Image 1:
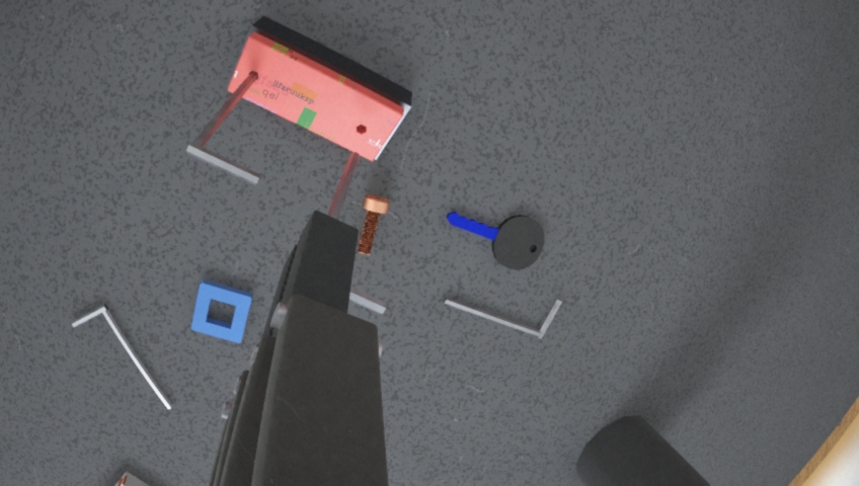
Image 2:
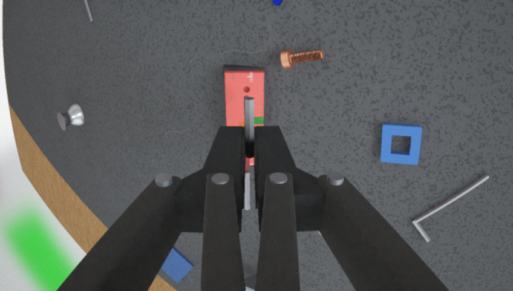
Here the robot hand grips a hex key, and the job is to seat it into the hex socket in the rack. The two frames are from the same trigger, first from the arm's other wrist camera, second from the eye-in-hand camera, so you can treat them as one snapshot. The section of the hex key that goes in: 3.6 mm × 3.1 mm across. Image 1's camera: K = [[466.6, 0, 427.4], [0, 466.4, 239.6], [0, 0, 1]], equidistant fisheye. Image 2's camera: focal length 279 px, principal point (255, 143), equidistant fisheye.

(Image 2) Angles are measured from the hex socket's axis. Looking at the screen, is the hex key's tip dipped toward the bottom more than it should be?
No
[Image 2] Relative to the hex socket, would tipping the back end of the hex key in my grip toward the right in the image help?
No
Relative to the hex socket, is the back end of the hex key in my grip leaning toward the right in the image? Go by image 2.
Yes
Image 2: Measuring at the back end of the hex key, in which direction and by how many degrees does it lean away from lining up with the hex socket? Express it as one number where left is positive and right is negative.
-1.7°
